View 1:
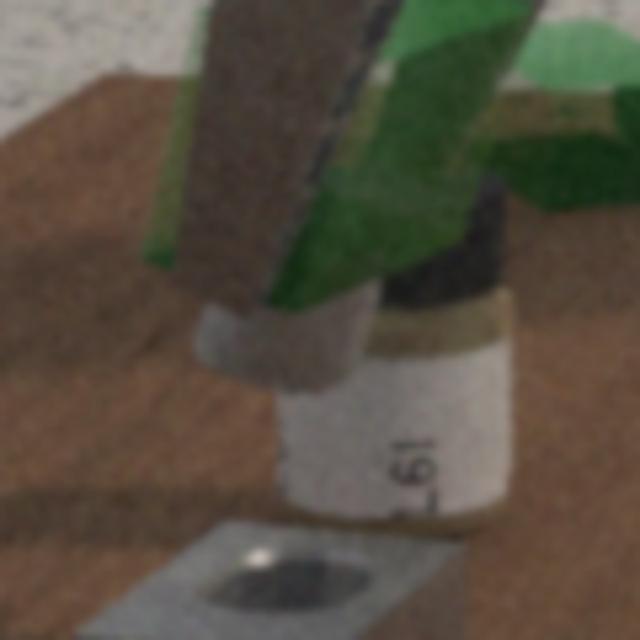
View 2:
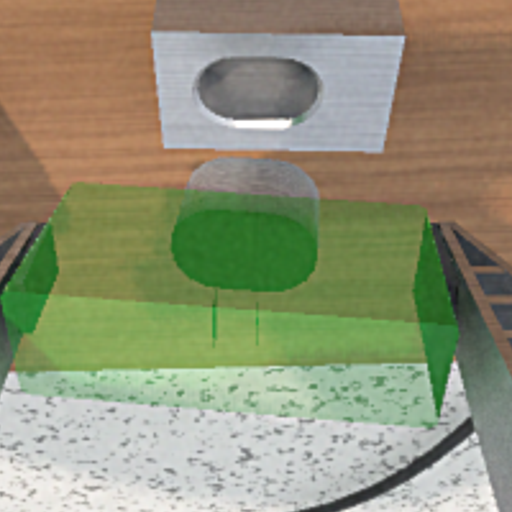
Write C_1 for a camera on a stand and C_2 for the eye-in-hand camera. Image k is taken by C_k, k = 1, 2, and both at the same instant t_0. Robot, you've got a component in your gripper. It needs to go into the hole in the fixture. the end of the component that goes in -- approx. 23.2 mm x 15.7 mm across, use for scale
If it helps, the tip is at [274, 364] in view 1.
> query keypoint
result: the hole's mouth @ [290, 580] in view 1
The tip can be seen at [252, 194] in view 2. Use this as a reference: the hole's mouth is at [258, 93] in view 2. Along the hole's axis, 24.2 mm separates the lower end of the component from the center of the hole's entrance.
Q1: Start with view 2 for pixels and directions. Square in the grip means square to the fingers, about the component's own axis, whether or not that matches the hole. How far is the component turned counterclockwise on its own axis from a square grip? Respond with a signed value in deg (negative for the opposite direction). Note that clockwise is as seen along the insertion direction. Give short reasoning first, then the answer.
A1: Across its tip, its midline runs from [190, 190] to [315, 199]
Square in the fingers, that would run from [191, 192] to [315, 197]
So it's rolled about 2° clockwise
Final answer: -2
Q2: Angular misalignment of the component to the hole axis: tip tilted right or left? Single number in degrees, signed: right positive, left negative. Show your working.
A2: Tip at [252, 194]
30 mm back along its center line: [233, 312]
If it were straight, that would be at [250, 346]
The difference has a component of 16.5 px left
At about 6.88 px/mm, that's 16.5 / 6.88 = 2.4 mm
Its tail end leans asin(2.4 / 30) = 5° that way, so its tip points right
Final answer: 5
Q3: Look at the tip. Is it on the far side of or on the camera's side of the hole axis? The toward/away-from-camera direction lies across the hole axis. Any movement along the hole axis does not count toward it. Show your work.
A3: View 2: tip at [252, 194], hole at [258, 93]
View 1: tip at [274, 364], hole at [290, 580]
Let g be the gap along the axis, d the offset away from view 2's camera, and s the offset to the right in view 2
s ≈ -0.7 mm
In view 2 it looks 17.4 mm out along the axis: 0.66 g + 0.75 d = 17.4
In view 1 it looks 23.5 mm out along the axis: 0.96 g + 0.1 d - 0.27 s = 23.5
Solving: g = 24.1 mm, d = 2.0 mm
Final answer: far side
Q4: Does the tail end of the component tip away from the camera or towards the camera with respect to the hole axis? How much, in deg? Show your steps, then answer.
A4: Tip at [252, 194]
30 mm back along its center line: [233, 312]
If it were straight, that would be at [250, 346]
The difference has a component of 27.6 px towards the camera
At about 3.63 px/mm, that's 27.6 / 3.63 = 7.6 mm
Its tail end leans asin(7.6 / 30) = 15° that way, so its tip points away from the camera
Final answer: towards, 15 deg
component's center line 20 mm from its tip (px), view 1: [323, 188]
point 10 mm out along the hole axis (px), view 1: [289, 493]
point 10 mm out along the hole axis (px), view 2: [257, 130]
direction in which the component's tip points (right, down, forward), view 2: [0.09, -0.57, 0.82]
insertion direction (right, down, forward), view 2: [0.01, -0.76, 0.65]
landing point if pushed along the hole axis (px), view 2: [254, 101]
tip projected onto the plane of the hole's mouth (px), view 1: [275, 577]
